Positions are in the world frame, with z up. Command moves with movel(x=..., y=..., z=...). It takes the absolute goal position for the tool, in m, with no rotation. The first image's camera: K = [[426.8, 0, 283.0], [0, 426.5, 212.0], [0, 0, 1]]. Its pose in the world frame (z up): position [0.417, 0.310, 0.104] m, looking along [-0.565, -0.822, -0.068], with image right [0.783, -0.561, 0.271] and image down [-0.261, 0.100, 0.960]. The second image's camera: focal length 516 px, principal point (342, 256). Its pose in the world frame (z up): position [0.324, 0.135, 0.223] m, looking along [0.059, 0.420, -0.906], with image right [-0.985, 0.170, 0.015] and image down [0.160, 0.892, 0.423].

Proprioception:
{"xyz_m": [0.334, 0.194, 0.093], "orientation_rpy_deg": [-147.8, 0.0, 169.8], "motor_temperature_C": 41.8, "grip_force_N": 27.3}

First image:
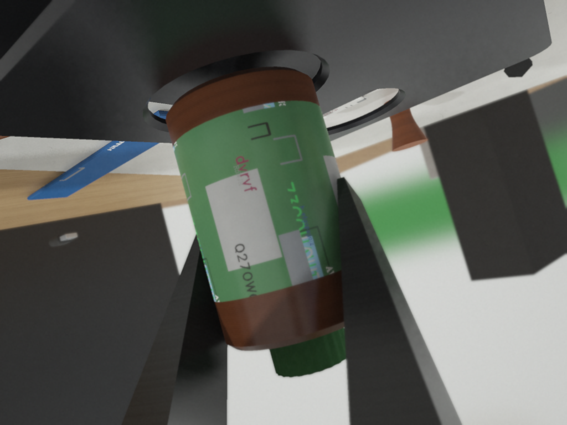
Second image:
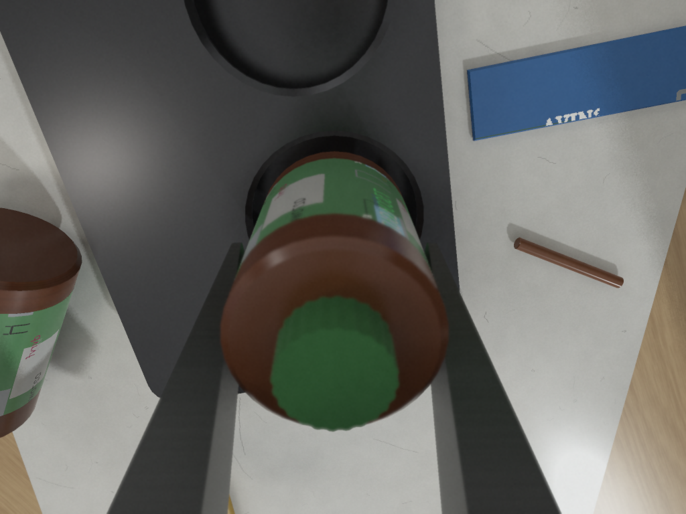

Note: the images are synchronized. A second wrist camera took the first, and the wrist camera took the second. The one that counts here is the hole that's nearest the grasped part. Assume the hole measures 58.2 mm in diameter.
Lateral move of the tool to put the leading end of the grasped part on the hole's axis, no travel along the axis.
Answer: movel(x=0.334, y=0.194, z=0.093)
